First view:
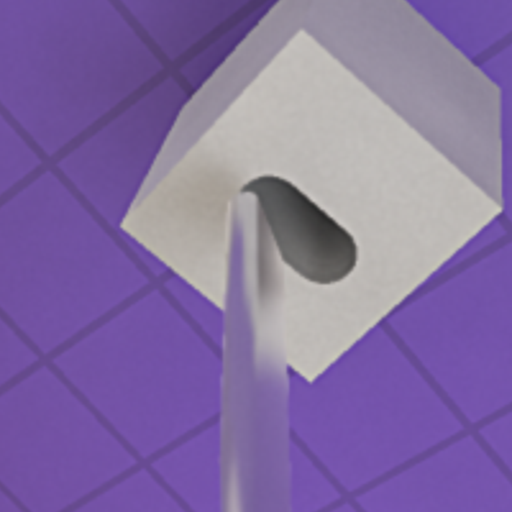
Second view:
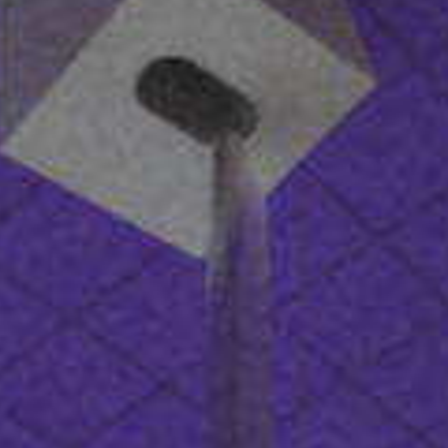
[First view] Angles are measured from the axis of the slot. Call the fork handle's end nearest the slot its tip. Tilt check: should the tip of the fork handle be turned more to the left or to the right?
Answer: right
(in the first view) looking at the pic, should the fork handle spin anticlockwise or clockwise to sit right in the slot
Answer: anticlockwise
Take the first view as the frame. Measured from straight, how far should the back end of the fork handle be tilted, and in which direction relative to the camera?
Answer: 4°, toward the camera
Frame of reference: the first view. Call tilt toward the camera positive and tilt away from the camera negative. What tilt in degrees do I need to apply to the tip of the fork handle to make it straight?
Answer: -4°
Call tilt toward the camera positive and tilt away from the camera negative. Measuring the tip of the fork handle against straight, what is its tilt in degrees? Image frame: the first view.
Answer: +4°
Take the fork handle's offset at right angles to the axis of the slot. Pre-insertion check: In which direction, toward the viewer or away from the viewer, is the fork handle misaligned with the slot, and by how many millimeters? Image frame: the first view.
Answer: Toward the viewer, 2.8 mm
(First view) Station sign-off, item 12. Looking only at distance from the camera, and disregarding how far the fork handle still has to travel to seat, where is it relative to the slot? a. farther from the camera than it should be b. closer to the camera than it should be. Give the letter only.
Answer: b
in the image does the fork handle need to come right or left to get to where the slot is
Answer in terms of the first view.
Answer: right
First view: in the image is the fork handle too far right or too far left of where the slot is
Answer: too far left
